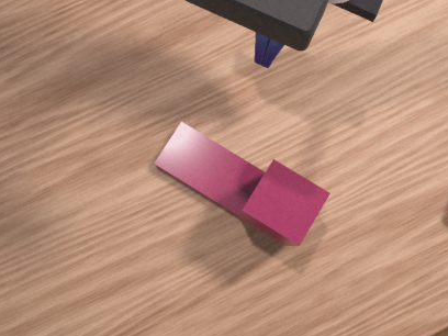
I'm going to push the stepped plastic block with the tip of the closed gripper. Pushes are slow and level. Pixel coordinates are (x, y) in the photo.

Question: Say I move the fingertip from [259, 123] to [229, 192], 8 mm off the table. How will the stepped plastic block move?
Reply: It slides, and turns counterclockwise by about 30° (seen from above).
